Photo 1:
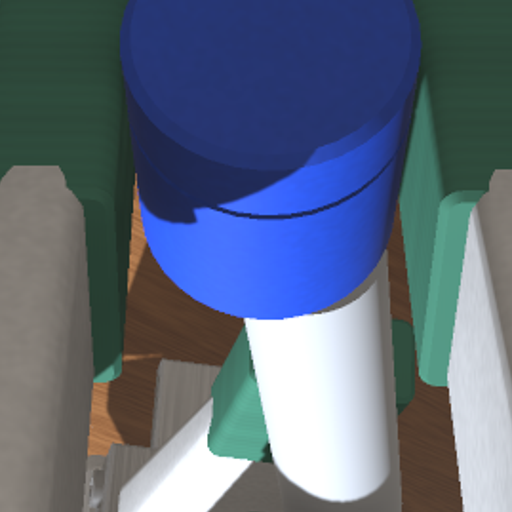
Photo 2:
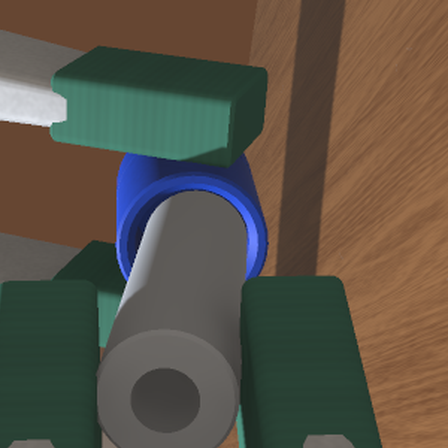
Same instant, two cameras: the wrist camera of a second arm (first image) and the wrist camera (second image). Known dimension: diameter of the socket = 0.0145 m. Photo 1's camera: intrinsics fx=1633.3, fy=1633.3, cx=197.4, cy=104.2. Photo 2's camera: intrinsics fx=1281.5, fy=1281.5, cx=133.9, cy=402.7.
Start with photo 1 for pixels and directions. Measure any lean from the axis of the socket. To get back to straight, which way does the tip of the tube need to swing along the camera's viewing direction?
Toward the camera
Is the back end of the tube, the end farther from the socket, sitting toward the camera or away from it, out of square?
Toward the camera
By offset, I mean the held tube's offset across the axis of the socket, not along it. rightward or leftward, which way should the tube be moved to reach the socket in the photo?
leftward
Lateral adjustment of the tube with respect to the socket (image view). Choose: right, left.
Left
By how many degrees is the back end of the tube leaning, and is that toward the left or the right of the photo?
5.8°, toward the right.
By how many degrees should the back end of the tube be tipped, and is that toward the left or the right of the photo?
5.8°, toward the left.
